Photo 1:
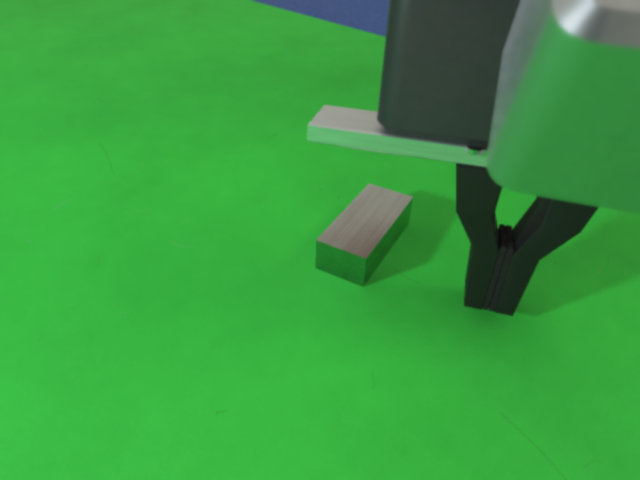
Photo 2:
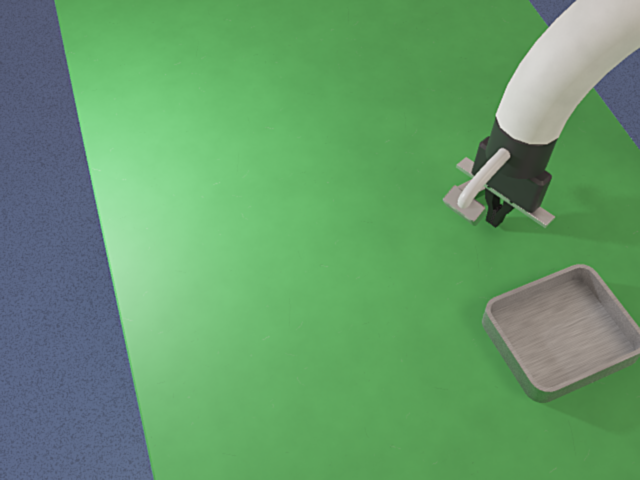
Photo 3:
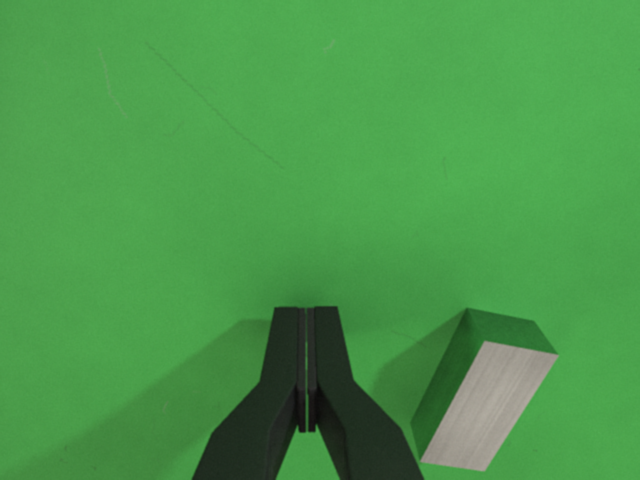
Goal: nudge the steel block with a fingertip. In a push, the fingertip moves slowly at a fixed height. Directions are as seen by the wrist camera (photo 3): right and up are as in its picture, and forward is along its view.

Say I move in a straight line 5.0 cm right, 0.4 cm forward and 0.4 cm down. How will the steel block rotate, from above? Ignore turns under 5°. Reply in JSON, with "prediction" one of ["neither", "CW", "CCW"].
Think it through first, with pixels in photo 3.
The push goes from [306, 328] to [485, 339].
In photo 3, it goes mostly right.
The center of mass is at [475, 392]. Projected to the push's height, it's at [473, 387].
The push's line passes above the center of mass.
Pushing right, above the center of mass, turns it clockwise.
Answer: {"prediction": "CW"}

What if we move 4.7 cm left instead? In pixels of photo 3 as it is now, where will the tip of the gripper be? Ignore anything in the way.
[132, 328]
